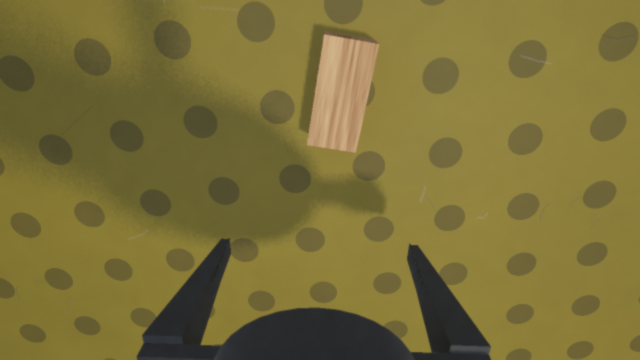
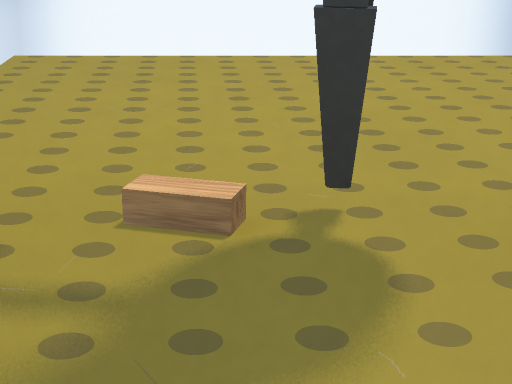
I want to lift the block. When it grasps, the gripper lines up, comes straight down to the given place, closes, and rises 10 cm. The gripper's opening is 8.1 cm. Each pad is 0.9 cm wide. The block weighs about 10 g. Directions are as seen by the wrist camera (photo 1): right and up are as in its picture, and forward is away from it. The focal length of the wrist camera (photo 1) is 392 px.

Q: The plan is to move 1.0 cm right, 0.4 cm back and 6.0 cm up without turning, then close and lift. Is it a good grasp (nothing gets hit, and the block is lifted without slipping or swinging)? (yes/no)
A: yes

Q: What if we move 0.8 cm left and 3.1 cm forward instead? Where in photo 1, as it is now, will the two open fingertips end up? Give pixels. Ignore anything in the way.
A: (229, 235) and (380, 240)

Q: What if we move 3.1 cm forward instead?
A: (242, 236) and (394, 241)

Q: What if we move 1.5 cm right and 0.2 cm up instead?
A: (262, 240) and (439, 246)

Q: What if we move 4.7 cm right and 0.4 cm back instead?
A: (333, 247) and (514, 252)
